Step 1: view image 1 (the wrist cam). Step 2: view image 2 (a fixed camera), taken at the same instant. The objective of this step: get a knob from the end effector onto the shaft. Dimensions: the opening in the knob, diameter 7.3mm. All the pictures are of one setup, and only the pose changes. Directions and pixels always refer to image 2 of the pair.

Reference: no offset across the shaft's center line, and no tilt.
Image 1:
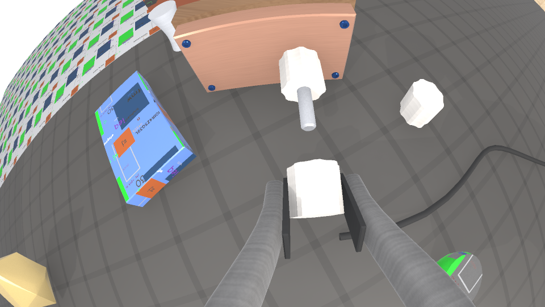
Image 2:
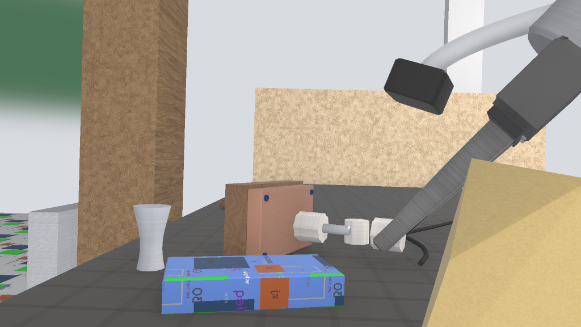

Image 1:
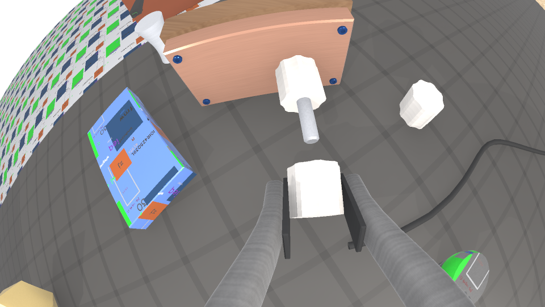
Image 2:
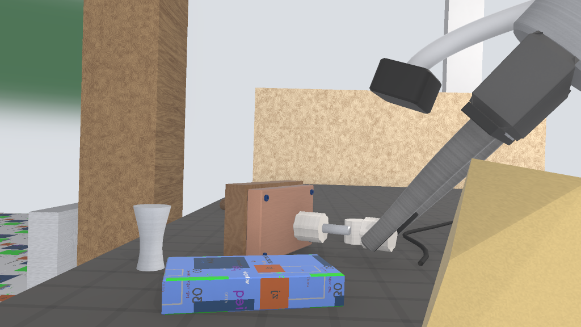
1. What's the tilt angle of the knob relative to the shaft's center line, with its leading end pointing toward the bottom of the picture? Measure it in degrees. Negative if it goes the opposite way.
-1
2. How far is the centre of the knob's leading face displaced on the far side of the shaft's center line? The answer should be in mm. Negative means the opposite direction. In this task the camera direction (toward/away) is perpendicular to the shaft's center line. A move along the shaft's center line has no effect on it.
-1.4
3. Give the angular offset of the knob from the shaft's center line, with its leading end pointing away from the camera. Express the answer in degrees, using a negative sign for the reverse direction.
+5

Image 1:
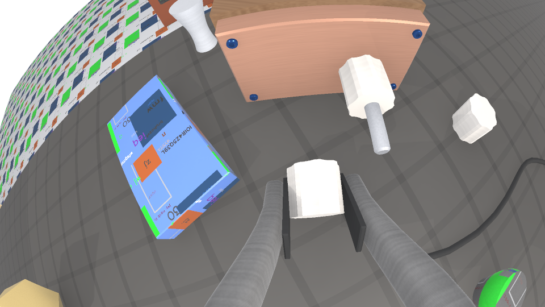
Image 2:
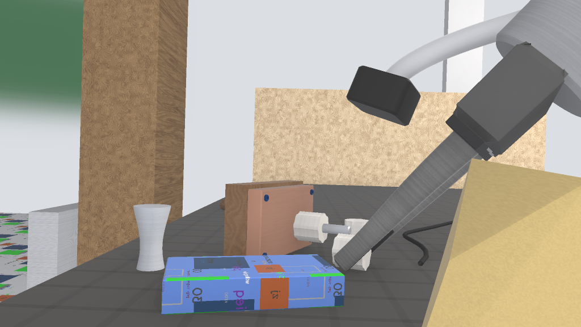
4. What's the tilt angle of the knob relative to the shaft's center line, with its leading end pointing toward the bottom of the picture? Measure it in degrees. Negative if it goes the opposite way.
0
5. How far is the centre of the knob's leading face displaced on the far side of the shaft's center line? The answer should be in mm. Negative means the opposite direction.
-26.4
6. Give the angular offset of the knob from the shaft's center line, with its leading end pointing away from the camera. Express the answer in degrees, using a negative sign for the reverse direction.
0

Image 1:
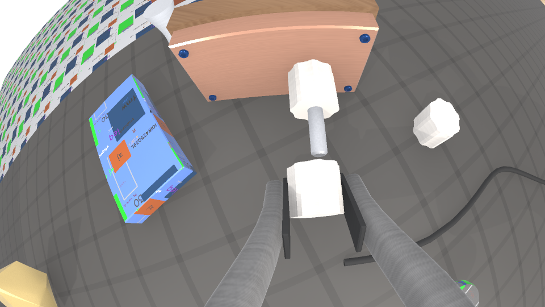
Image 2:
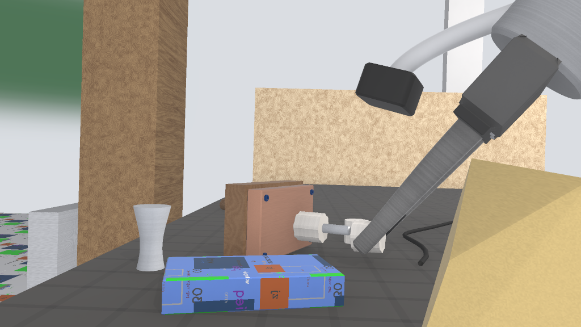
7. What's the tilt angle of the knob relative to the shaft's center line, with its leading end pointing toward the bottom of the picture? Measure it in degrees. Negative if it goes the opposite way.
+3
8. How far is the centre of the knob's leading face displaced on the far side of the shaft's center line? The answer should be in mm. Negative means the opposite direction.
-2.3
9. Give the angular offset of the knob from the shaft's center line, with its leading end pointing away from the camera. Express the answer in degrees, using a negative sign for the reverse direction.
-1
